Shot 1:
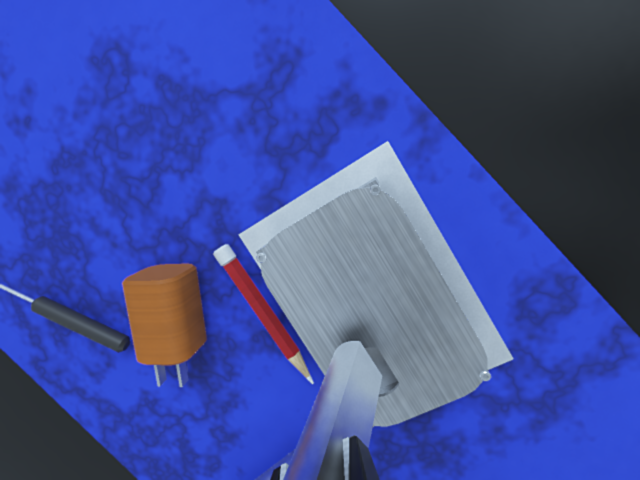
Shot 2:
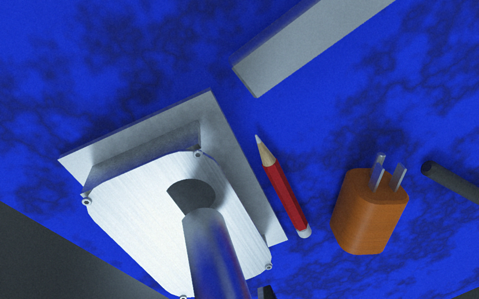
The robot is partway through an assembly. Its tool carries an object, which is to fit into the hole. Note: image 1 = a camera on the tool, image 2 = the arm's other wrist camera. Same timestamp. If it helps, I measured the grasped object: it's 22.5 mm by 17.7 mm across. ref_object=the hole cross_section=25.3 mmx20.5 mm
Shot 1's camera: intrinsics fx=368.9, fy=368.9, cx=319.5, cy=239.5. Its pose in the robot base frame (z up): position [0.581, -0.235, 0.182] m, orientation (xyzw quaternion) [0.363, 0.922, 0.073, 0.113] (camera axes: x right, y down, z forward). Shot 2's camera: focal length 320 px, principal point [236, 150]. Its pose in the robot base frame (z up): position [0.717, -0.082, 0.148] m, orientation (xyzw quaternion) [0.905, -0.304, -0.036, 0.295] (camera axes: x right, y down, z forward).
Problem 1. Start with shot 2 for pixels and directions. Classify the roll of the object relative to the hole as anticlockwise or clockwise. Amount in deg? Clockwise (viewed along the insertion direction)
0 degrees
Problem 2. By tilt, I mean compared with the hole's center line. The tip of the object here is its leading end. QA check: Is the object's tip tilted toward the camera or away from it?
The tip is tilted 6° away from the camera.
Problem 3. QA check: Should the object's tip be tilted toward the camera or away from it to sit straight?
The tip should be tilted 6° toward the camera.
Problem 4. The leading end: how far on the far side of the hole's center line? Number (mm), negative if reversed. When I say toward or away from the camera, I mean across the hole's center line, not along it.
+10.2
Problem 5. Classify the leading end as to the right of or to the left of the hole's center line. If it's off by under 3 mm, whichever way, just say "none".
Right
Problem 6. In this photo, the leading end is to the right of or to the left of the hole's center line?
Right
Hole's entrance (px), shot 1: [373, 372]
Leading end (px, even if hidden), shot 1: [359, 361]
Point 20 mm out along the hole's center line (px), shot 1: [372, 400]
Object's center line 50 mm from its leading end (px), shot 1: [329, 461]
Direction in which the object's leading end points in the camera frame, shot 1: [0.28, -0.33, 0.90]
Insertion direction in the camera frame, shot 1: [0.16, -0.22, 0.96]
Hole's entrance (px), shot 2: [190, 198]
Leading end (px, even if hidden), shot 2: [201, 224]
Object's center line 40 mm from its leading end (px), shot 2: [218, 292]
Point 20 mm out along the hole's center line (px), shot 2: [190, 229]
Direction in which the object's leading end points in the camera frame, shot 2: [-0.25, -0.46, 0.85]
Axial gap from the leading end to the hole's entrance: 7.9 mm
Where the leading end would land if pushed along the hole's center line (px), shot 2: [201, 213]
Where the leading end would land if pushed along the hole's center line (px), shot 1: [360, 352]
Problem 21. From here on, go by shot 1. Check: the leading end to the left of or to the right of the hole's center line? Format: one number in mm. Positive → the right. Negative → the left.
-6.7
